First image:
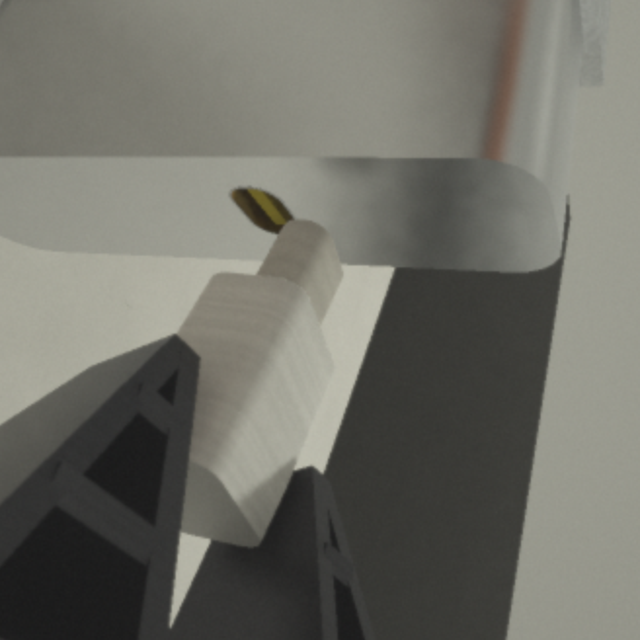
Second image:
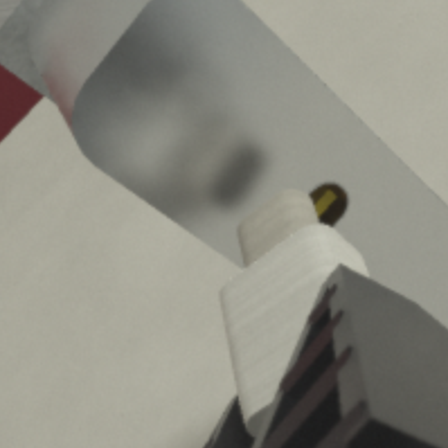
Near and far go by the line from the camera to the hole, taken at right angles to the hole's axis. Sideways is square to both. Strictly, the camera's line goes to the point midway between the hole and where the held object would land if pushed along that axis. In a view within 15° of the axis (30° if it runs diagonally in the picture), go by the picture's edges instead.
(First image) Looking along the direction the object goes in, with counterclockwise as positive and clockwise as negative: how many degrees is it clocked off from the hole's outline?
-3°

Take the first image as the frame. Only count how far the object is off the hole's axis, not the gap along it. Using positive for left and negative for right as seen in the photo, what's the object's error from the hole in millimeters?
-7 mm

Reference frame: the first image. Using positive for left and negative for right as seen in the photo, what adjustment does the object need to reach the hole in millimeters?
+7 mm

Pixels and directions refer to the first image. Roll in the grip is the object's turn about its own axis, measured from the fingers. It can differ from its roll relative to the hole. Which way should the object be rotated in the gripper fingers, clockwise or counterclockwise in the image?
Counterclockwise

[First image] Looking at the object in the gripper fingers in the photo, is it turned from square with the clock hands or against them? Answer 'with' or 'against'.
with

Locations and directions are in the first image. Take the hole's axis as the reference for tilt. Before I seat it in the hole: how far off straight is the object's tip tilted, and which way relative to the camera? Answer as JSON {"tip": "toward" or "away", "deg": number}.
{"tip": "away", "deg": 14}

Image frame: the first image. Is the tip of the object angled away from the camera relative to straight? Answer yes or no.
yes

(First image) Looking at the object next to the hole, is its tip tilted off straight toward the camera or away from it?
Its tip is tilted off away from the camera.

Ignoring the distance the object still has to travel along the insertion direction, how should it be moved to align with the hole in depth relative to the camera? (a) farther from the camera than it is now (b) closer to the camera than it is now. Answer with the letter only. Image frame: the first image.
a

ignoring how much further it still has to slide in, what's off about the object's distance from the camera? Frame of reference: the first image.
it's too close

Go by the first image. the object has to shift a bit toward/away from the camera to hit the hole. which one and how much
away, 8 mm

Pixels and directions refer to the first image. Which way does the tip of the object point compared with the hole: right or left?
Right
